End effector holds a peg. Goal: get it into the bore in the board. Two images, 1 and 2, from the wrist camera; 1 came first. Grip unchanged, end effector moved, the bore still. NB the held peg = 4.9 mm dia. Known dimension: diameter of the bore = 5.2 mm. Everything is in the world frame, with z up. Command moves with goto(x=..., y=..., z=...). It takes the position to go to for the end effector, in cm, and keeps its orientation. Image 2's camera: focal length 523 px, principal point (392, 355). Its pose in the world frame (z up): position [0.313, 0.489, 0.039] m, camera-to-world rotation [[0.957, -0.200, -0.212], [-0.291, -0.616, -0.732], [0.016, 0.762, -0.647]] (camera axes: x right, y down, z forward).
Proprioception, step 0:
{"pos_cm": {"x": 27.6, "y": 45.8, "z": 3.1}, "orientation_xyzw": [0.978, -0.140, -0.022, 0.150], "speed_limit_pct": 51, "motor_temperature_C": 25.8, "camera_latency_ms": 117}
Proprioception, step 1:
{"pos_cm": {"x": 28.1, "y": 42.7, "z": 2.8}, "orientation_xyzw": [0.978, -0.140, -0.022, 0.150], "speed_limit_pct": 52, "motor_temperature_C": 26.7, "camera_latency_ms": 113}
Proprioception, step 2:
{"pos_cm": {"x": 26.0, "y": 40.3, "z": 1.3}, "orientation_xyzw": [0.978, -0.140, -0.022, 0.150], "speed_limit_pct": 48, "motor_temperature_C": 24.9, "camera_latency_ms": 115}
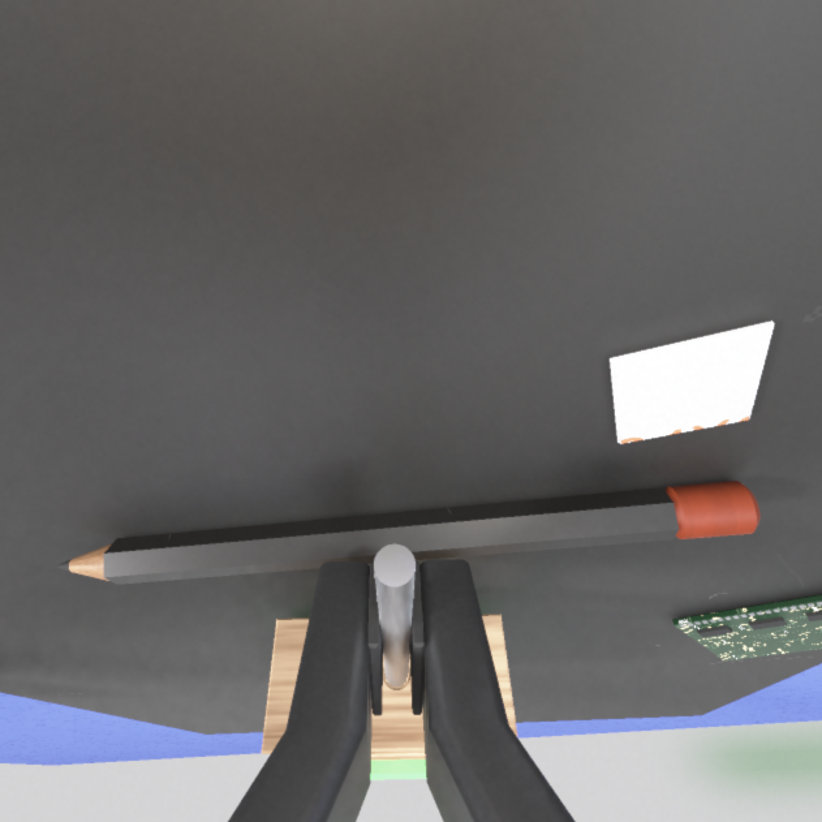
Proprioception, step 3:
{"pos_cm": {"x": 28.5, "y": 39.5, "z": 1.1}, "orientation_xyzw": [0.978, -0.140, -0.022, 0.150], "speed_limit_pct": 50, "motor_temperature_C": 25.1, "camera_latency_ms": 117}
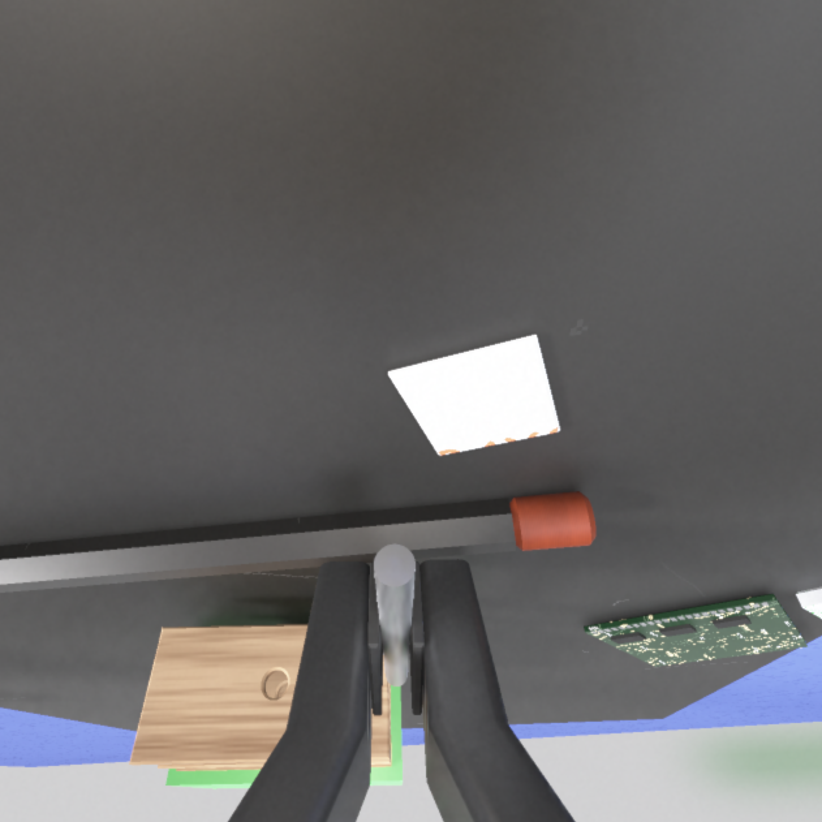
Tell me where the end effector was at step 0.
{"x": 27.6, "y": 45.8, "z": 3.1}
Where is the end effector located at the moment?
{"x": 28.5, "y": 39.5, "z": 1.1}
